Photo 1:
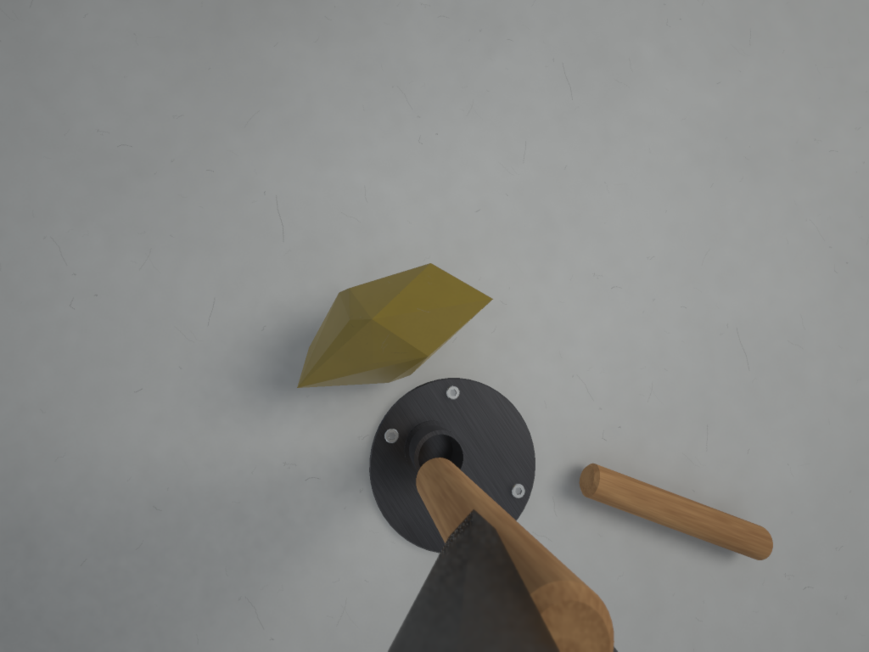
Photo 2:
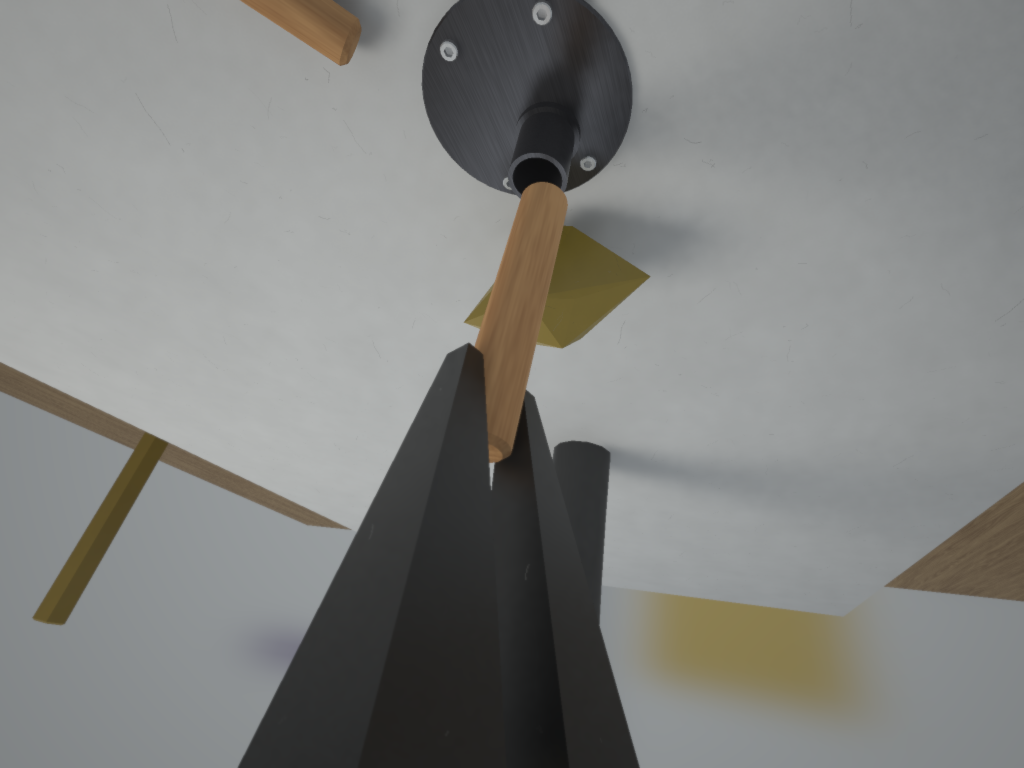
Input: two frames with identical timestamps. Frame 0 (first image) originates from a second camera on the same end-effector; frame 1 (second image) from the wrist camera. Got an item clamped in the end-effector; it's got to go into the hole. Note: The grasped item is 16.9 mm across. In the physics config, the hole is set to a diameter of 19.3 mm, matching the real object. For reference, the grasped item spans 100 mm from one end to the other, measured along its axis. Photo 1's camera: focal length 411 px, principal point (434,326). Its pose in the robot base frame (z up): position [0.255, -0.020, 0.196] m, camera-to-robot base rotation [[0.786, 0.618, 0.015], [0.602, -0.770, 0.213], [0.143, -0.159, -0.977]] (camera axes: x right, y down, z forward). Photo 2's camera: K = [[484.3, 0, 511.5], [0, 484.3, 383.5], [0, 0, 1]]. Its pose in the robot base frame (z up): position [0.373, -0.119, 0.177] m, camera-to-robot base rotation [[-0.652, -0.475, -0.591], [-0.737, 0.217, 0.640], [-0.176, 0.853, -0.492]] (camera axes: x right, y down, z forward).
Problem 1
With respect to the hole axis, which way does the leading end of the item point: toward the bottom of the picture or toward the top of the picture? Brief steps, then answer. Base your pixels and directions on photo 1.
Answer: Leading end at (437,479)
50 mm back along its center line: (473,525)
If it were straight, that would be at (465,518)
The difference has a component of 7.4 px toward the bottom of the picture
At about 4.05 px/mm, that's 7.4 / 4.05 = 1.8 mm
Its back end leans asin(1.8 / 50) = 2° that way, so its leading end points toward the top of the picture
So: up
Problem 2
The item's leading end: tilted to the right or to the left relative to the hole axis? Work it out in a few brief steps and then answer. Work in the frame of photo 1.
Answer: Leading end at (437,479)
50 mm back along its center line: (473,525)
If it were straight, that would be at (465,518)
The difference has a component of 7.2 px to the right
At about 3.72 px/mm, that's 7.2 / 3.72 = 1.9 mm
Its back end leans asin(1.9 / 50) = 2° that way, so its leading end points to the left
So: left
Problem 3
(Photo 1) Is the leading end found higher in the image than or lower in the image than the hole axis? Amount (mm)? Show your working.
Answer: Leading end at (437,479), hole at (441,457)
Gap along the axis ≈ 16.3 mm
Pushed straight in, it lands at (431,471)
Its miss has a component of 13.6 px toward the bottom of the picture
Scale that way ≈ 2.47 px/mm
Offset = 13.6 / 2.47 = 5.5 mm
So: 5.5 mm lower
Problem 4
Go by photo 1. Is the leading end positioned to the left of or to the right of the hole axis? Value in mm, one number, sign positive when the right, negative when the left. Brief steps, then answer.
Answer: Leading end at (437,479), hole at (441,457)
Gap along the axis ≈ 16.3 mm
Pushed straight in, it lands at (431,471)
Its miss has a component of 9.6 px to the left
Scale that way ≈ 2.34 px/mm
Offset = 9.6 / 2.34 = 4.1 mm
So: -4.1
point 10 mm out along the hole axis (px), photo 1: (445,461)
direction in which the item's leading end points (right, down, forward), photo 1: [-0.18, 0.12, 0.98]
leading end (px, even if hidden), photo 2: (545,200)
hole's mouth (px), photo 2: (537,180)
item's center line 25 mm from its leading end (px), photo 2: (532,247)
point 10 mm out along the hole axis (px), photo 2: (533,197)
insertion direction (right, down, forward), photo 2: [0.18, -0.85, 0.49]
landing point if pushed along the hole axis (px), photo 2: (551,171)
